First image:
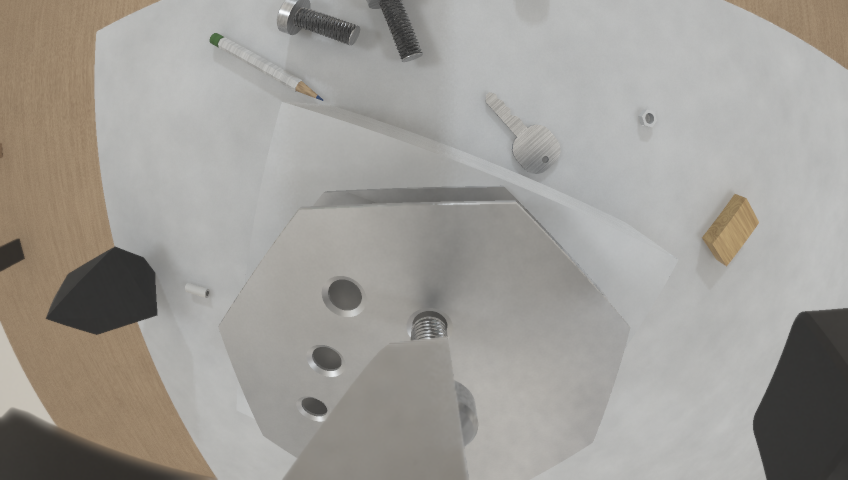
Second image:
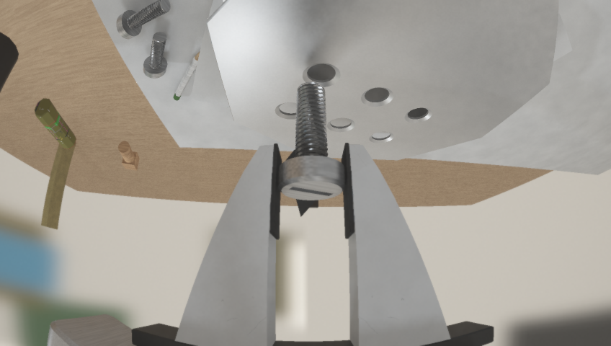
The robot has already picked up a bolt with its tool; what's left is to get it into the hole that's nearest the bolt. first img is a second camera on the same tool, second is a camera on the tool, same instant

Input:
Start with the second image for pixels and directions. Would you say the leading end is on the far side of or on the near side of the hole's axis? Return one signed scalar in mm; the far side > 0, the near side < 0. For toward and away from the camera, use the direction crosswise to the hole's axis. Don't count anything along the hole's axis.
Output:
-1.2
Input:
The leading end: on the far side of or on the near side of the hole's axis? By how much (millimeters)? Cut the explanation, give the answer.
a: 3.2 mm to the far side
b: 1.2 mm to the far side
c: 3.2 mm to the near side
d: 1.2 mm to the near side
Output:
d
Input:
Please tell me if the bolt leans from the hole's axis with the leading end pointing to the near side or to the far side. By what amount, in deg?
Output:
3° to the far side
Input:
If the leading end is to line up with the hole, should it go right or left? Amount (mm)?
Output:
4.7 mm right
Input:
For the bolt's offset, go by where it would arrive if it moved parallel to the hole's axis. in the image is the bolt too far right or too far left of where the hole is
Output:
too far left
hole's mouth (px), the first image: (429,327)
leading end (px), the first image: (429,330)
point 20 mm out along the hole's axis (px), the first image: (426,362)
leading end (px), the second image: (310,90)
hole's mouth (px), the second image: (321,75)
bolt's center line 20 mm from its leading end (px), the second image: (311,130)
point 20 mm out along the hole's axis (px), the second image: (323,113)
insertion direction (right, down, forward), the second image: [-0.01, -0.94, 0.34]
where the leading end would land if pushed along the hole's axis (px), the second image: (310,74)
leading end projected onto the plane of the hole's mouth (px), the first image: (430,316)
